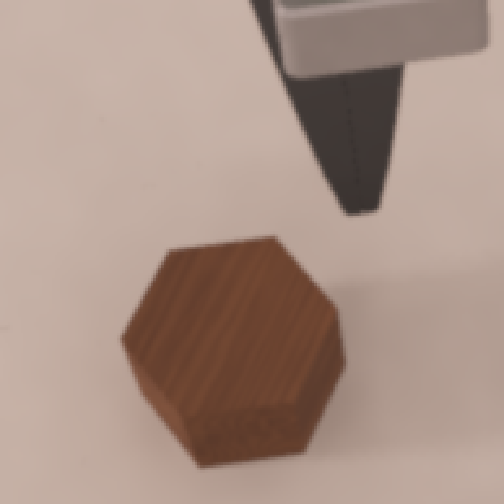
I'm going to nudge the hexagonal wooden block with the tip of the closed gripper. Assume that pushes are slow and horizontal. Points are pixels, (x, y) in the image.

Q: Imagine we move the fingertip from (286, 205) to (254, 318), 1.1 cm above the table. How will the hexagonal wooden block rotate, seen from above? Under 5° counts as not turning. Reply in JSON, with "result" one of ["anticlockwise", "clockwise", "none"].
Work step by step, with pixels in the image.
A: In the image, it goes mostly down.
The center of mass is at (237, 352). Projected to the push's height, it's at (240, 365).
The push's line passes through the center of mass.
Pushing down, through the center of mass, slides it with almost no turn.
Answer: {"result": "none"}
